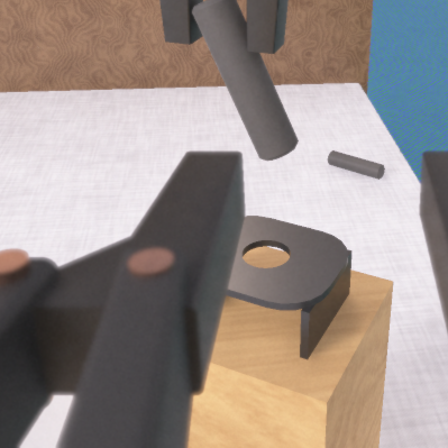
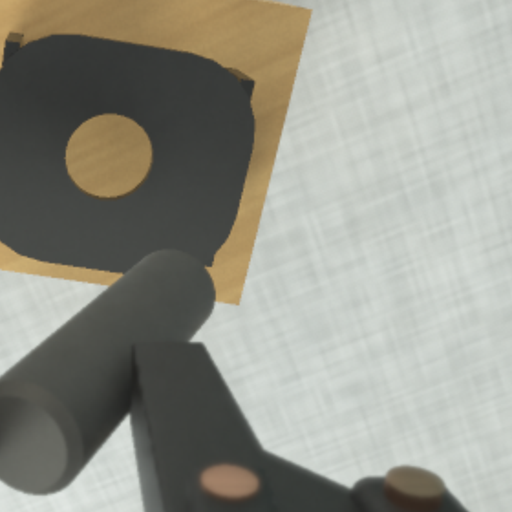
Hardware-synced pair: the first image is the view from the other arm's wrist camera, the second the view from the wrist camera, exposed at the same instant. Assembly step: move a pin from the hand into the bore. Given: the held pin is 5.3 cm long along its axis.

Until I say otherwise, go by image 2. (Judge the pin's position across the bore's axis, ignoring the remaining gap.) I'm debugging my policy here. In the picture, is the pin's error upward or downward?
Downward

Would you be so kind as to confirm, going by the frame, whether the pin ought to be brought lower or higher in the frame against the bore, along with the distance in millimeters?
Higher, 10.6 mm

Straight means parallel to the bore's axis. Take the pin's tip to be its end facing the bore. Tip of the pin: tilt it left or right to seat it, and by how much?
Left by 25°

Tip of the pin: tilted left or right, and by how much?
Right by 25°

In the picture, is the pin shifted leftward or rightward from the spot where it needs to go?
It's shifted rightward.

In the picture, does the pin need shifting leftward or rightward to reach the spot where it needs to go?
It needs shifting leftward.

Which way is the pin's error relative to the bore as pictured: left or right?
Right
